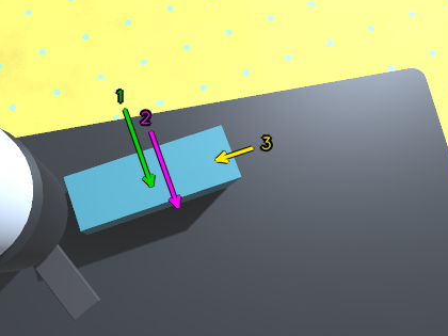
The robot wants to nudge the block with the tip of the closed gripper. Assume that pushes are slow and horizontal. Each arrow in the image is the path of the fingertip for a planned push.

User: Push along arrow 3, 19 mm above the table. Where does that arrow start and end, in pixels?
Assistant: From (251, 148) to (217, 159)

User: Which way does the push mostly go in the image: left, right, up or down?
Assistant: left

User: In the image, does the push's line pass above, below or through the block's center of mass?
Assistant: Through it

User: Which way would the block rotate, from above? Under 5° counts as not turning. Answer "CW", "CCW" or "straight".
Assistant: straight
